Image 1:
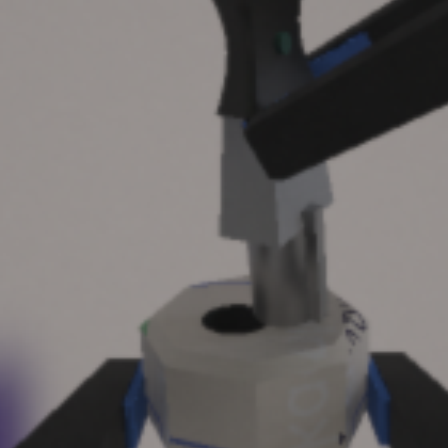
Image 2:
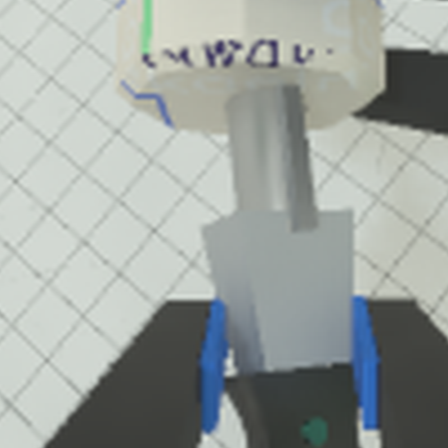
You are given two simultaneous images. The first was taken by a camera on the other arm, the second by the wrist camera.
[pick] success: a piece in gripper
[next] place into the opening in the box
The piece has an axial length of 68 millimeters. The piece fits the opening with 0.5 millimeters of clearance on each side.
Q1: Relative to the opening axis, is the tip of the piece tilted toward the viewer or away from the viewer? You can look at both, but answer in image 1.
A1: away
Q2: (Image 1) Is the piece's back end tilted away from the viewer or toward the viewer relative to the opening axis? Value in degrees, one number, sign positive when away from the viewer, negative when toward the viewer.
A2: -6
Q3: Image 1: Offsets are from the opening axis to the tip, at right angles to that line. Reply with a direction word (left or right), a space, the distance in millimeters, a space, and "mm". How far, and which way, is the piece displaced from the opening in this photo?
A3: right 8.9 mm
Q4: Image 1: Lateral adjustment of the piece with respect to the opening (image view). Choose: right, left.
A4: Left
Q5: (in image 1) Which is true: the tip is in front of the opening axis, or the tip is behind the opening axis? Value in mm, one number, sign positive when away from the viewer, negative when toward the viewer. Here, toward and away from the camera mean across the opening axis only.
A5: 0.5
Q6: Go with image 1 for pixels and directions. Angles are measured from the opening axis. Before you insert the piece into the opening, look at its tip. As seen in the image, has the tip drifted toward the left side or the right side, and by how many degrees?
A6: The right side, 4 degrees
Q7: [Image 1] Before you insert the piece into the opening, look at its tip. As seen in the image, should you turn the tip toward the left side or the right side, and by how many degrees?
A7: The left side, 4 degrees
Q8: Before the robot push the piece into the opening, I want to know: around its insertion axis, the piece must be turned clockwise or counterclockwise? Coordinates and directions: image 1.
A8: Counterclockwise
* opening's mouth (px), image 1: (236, 318)
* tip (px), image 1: (285, 310)
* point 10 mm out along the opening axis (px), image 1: (234, 267)
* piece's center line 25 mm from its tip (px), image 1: (275, 181)
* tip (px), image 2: (263, 98)
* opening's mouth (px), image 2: (267, 109)
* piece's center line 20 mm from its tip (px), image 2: (279, 230)
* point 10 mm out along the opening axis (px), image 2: (267, 170)
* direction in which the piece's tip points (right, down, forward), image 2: [-0.12, -0.95, 0.28]
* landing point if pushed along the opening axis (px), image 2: (263, 90)
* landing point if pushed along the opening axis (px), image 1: (285, 316)
